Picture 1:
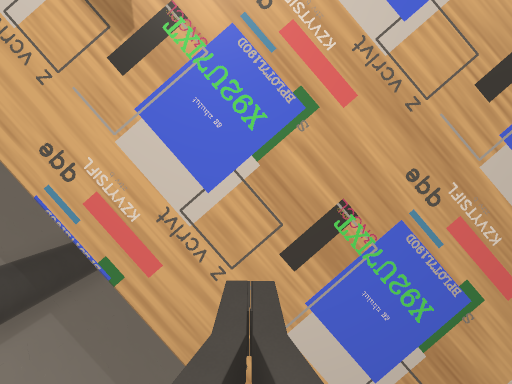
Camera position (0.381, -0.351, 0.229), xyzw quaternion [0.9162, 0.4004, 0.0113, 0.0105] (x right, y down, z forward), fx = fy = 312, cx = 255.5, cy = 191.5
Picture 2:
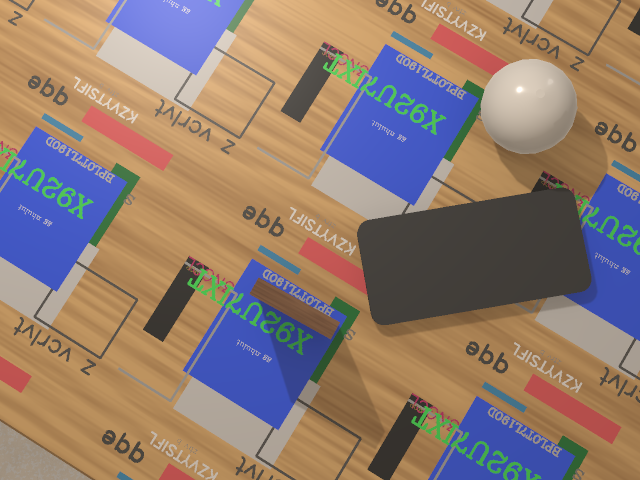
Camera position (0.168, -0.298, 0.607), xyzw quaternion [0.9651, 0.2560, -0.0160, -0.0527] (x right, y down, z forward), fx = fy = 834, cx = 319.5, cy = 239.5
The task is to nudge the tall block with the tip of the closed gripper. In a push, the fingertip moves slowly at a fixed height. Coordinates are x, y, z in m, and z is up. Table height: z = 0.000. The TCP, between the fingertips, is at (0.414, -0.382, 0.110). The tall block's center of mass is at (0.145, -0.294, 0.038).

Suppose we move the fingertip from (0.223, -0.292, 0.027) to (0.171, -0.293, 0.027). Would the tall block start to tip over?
No.
